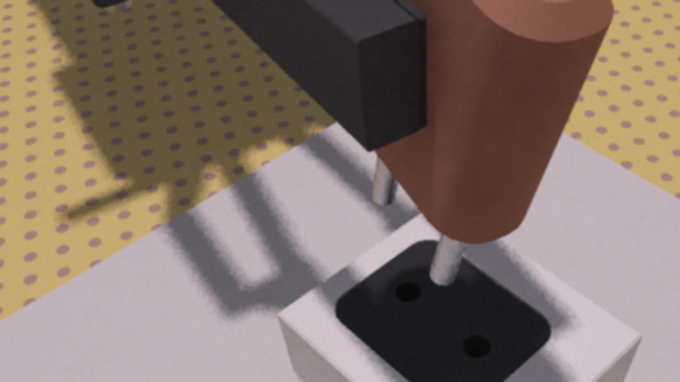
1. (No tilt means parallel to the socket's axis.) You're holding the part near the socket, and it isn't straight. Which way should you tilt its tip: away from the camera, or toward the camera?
toward
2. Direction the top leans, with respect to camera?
Toward the camera.
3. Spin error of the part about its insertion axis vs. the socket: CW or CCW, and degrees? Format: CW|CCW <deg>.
CW 11.1
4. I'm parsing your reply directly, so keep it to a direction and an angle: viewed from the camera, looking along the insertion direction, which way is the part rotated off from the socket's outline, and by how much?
clockwise 11.1°
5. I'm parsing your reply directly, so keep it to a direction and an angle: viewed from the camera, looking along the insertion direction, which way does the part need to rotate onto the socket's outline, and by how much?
counterclockwise 11.1°
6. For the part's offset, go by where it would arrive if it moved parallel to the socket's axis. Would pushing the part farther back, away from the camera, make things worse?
Yes
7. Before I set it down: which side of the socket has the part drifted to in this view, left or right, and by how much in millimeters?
Left, 5.4 millimeters
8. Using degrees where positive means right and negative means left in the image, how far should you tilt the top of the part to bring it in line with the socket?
-10.2°
